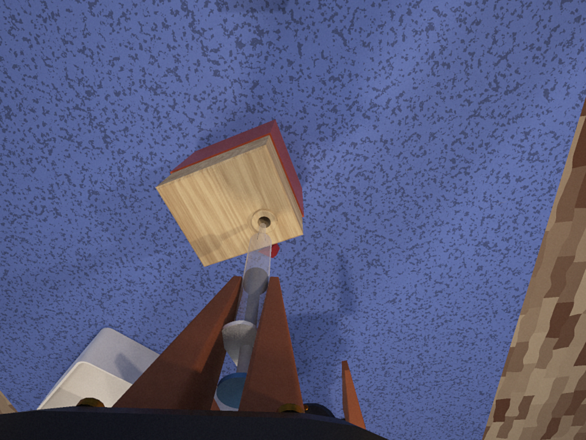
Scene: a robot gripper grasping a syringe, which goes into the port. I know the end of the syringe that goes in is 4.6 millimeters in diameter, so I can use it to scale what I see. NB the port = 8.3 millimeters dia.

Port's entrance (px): (264, 222)
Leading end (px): (262, 225)
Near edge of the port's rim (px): (265, 216)
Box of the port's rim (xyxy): [257, 216, 270, 228]
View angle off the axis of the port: 27.8 deg
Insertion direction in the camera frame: [0.01, -0.44, 0.90]
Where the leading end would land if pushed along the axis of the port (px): (264, 219)
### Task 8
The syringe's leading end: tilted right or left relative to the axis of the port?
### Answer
Left
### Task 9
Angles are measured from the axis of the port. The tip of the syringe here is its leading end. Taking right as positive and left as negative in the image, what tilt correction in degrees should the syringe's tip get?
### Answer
1.8°
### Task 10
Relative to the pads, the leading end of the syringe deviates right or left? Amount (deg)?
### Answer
2.8 deg left
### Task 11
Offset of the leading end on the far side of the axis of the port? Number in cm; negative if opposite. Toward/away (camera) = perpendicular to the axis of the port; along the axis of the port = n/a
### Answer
-0.2
